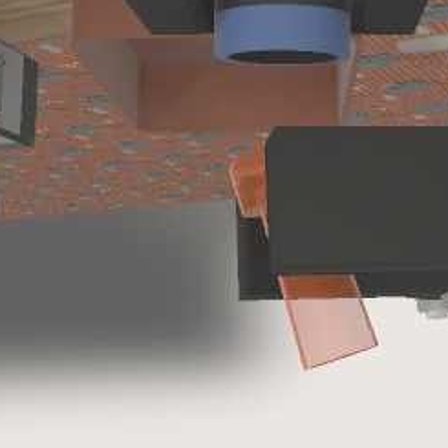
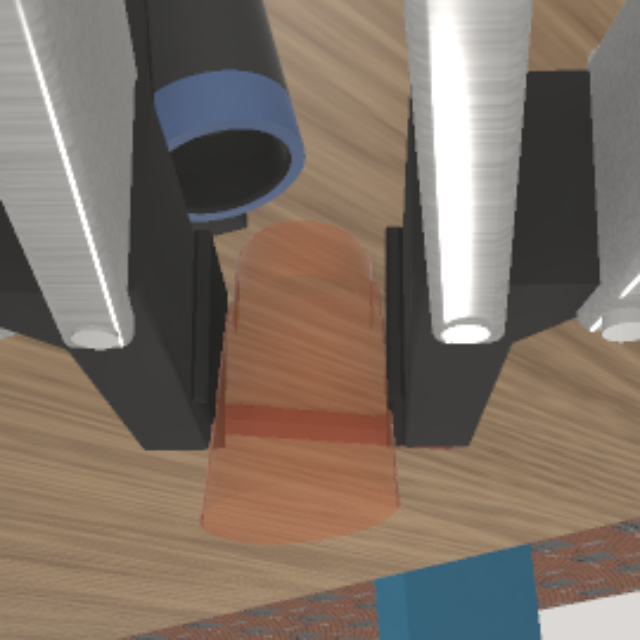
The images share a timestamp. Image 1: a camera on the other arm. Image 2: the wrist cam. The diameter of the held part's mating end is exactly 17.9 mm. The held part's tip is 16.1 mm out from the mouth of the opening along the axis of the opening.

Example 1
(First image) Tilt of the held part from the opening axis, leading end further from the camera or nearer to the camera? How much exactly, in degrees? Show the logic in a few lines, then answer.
If it were straight, the held part would be seen about 89° from end-on
It's seen about 78° from end-on
Its back end leans 89 - 78 = 11° nearer to the camera, so its leading end points further from the camera
Answer: further, 11 degrees
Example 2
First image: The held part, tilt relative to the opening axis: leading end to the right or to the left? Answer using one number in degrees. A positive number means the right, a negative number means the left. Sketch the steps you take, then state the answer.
Leading end at (275, 152)
30 mm back along its center line: (327, 315)
If it were straight, that would be at (275, 322)
The difference has a component of 51.7 px to the right
At about 5.73 px/mm, that's 51.7 / 5.73 = 9.0 mm
Its back end leans asin(9.0 / 30) = 17° that way, so its leading end points to the left
Answer: -17
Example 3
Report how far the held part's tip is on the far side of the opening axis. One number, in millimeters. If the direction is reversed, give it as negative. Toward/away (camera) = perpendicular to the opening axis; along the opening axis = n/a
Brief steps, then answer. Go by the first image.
The first image: leading end at (275, 152), opening at (283, 57)
The second image: leading end at (304, 266), opening at (221, 173)
Let g be the gap along the axis, d the offset away from the first image's camera, and s the offset to the right in the first image
s ≈ -1.2 mm
In the first image it looks 16.9 mm out along the axis: 0.99 g + 0.12 d = 16.9
In the second image it looks 7.4 mm across the axis (right is positive): 0.98 d - 0.18 s = 7.4
Solving: g = 16.2 mm, d = 7.3 mm
Answer: 7.3
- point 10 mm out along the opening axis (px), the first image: (282, 115)
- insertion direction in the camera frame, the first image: [0.00, -1.00, 0.06]
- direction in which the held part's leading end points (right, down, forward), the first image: [-0.31, -0.92, 0.22]
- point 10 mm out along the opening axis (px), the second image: (238, 239)
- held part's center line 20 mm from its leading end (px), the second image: (301, 391)
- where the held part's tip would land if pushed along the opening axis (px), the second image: (274, 159)
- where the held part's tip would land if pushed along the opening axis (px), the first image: (276, 62)
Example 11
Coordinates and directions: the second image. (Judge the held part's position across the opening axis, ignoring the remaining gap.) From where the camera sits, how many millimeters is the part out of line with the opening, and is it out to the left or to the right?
7.4 mm, to the right
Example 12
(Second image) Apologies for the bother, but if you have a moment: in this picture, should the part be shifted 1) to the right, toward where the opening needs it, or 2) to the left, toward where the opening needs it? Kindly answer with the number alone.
2
